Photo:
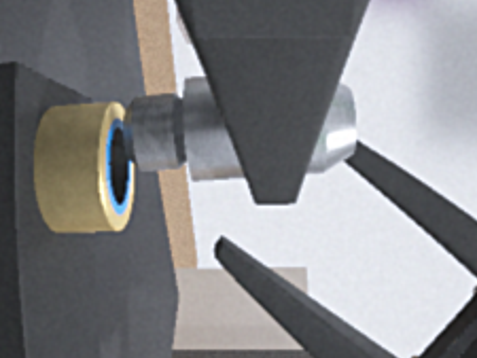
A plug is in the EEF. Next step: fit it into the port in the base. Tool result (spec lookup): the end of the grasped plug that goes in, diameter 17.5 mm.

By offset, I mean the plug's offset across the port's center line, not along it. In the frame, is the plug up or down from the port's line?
It's up from the line in the frame.

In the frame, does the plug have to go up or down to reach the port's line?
It has to go down in the frame.

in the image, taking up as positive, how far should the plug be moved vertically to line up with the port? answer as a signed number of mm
-7.0 mm

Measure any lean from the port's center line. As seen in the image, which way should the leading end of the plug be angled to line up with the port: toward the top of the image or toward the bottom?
top

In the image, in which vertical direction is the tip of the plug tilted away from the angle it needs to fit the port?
Down

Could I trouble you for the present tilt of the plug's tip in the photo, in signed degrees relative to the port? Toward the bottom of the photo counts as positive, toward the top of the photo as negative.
+3°
